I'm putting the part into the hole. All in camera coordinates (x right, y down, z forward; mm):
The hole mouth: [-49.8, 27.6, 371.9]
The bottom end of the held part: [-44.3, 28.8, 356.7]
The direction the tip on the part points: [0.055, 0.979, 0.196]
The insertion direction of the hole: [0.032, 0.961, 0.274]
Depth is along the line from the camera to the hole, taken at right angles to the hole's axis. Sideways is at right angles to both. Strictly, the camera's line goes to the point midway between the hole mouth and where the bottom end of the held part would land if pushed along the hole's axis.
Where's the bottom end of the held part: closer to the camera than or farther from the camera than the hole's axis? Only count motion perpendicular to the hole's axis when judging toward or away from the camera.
Closer
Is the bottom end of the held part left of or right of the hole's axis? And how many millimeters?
Right, 3.3 mm
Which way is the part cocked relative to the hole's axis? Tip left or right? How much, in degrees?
Right, 1°
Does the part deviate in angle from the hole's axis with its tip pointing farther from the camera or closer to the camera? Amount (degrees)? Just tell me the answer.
Closer, 5°
